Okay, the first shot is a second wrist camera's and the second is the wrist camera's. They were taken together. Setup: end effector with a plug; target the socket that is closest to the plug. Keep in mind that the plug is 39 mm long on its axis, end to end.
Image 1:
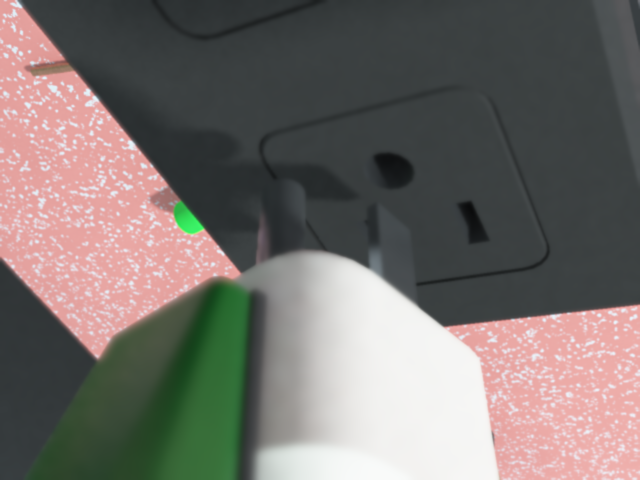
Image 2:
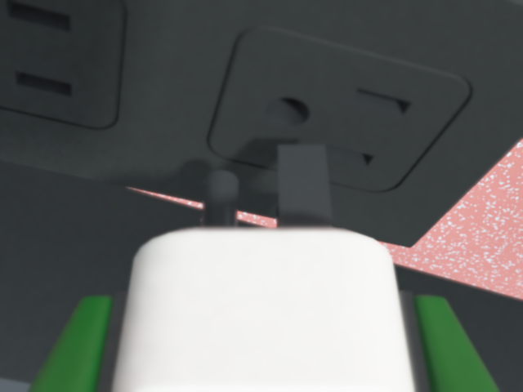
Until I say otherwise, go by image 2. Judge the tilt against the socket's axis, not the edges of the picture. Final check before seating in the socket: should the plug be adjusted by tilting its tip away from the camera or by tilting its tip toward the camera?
It should be adjusted by tilting its tip 9° toward the camera.

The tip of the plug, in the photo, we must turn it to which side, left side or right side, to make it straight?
right

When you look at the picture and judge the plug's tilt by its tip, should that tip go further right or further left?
The tip should go further right.

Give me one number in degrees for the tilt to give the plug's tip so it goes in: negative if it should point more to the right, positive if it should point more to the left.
-6°

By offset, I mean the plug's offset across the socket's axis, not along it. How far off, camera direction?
5.8 mm too far from the camera.

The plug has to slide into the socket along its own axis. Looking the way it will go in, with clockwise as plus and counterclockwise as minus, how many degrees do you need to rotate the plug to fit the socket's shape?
+15°

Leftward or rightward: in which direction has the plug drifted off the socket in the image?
Leftward
